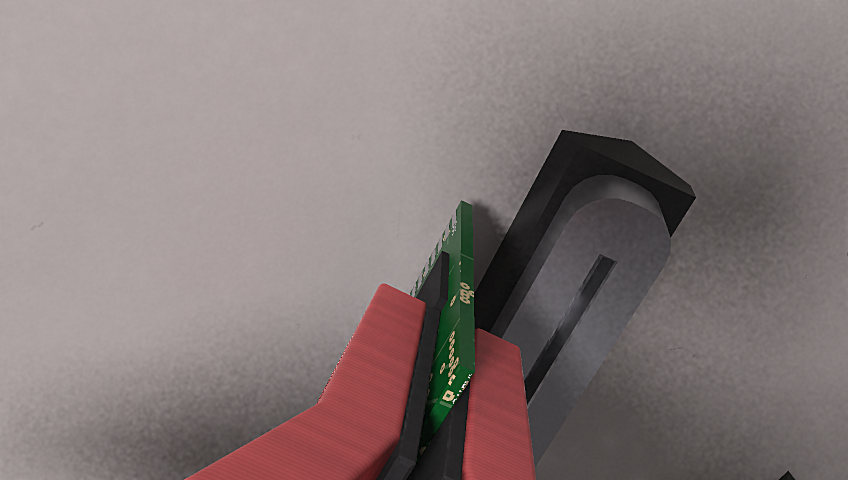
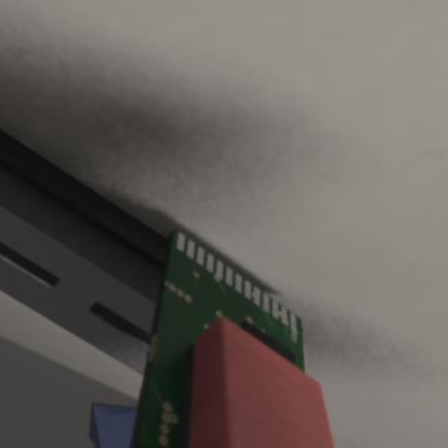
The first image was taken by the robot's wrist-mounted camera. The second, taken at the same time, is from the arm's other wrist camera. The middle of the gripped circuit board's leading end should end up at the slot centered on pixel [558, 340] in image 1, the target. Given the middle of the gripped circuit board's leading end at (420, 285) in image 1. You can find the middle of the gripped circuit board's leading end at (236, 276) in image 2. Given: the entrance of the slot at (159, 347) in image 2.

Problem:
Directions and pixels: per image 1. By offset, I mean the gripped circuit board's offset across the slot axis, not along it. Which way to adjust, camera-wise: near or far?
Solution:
Far.

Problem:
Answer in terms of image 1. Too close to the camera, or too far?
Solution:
Too close.

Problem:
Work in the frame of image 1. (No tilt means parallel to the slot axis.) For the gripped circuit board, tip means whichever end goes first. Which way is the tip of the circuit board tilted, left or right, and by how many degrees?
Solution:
Left, 3 degrees

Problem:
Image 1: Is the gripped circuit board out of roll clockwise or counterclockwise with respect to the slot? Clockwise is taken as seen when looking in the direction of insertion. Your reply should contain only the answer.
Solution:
clockwise
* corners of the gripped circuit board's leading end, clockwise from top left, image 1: (461, 199), (472, 204), (383, 362), (373, 358)
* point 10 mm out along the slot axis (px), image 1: (561, 381)
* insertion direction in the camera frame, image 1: [0.10, -0.42, 0.90]
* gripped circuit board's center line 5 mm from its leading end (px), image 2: (235, 299)
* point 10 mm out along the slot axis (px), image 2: (153, 394)
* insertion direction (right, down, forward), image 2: [0.00, -0.37, 0.93]
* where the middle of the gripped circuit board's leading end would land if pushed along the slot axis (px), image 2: (236, 271)
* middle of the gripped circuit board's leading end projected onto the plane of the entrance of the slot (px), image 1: (421, 280)

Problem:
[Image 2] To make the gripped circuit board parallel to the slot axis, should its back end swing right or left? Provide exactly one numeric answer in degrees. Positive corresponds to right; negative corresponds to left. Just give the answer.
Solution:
+2
